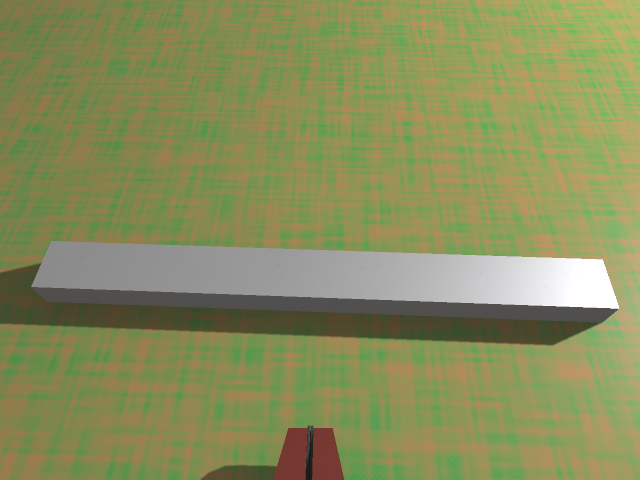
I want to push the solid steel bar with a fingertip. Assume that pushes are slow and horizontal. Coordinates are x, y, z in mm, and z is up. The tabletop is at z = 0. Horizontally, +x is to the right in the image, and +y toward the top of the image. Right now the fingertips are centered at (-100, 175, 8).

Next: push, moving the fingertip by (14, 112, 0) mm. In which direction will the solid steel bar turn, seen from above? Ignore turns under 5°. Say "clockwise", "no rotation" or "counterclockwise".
counterclockwise

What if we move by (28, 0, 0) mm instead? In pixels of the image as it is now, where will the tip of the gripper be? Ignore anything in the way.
(398, 440)

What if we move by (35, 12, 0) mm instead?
(418, 400)
